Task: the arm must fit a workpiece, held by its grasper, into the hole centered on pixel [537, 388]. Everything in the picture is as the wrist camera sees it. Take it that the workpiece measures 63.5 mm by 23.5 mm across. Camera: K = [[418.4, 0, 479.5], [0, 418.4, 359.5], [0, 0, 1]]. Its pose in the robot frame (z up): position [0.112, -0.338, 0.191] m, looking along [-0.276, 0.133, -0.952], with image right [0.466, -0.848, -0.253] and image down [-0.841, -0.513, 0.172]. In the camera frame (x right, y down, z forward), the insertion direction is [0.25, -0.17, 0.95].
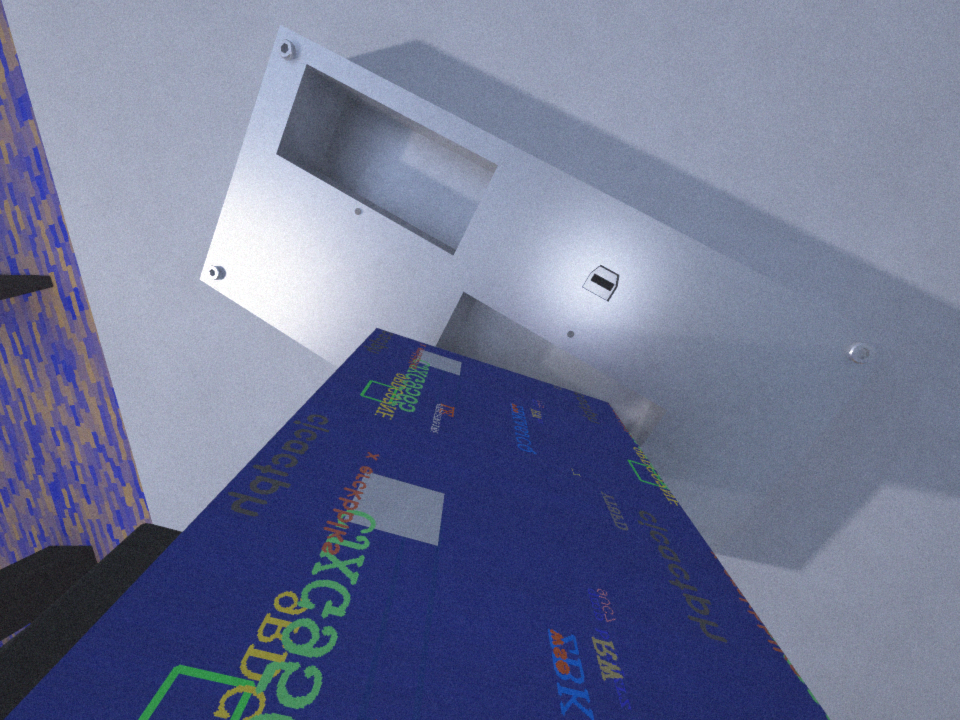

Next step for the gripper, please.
Tilt the workpiece's tail end 14.5° to the left and 8.4° toward the top of the picture, pivoting on its leading end. Twist it 8.9° clockwise, as seen from its tail end. Move the workpiece 12.7 mm to the right. Then slide it straight in.
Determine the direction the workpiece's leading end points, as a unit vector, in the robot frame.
[0.01, 0.29, -0.96]
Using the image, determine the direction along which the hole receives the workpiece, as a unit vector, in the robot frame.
[0.00, 0.00, -1.00]
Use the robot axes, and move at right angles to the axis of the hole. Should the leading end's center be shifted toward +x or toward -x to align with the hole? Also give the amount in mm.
+x, 6.9 mm
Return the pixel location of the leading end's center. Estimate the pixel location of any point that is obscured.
(481, 405)
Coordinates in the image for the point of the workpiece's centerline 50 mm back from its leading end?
(482, 542)
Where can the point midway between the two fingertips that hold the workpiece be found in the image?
(479, 657)
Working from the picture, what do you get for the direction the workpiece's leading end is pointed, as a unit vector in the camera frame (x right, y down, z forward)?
[0.00, -0.32, 0.95]
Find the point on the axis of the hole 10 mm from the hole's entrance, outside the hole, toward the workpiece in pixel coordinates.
(533, 396)
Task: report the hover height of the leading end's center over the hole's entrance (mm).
18.6 mm
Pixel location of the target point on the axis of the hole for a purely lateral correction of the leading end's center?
(528, 405)
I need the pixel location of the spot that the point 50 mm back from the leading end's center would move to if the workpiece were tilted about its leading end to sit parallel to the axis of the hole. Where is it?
(399, 495)
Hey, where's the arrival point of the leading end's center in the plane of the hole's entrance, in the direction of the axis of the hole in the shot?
(496, 388)
